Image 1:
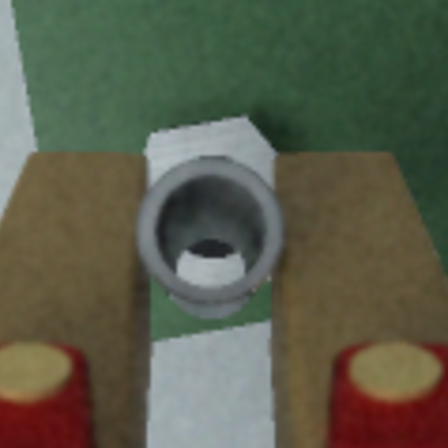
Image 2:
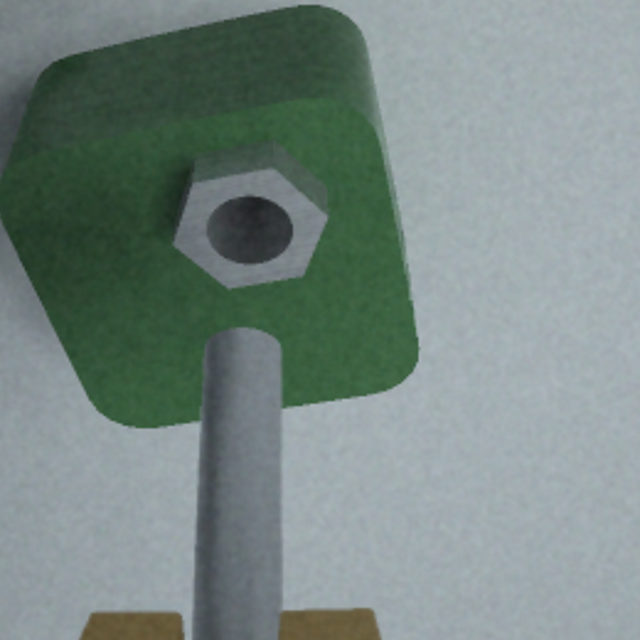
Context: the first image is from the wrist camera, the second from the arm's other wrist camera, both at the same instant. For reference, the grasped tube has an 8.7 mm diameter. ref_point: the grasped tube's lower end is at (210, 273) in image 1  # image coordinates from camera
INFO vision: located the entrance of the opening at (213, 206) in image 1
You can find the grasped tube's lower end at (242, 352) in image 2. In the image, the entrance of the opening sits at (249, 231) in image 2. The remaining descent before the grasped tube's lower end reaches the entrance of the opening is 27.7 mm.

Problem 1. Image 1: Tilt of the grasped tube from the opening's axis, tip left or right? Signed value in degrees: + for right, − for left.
0
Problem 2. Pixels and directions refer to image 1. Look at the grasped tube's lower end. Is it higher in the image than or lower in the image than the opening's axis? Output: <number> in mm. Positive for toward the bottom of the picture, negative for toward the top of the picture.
+4
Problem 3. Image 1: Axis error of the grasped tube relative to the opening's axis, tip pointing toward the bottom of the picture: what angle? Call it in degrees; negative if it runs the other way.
+9
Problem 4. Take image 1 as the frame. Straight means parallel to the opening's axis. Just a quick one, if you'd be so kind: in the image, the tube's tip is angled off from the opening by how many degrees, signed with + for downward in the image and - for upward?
+9°
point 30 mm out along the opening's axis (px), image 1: (211, 229)
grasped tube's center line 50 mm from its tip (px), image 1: (210, 241)
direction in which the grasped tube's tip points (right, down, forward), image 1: [0.00, 0.23, 0.97]
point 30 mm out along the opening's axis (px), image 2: (243, 394)
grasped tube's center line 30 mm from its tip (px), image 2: (237, 600)
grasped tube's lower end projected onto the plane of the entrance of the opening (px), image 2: (248, 204)
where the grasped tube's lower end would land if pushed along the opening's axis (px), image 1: (212, 245)
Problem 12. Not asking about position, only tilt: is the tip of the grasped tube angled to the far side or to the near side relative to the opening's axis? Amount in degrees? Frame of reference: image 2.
near side, 9 degrees
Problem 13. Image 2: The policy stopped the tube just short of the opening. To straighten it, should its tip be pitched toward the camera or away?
Its tip should be pitched away from the camera.
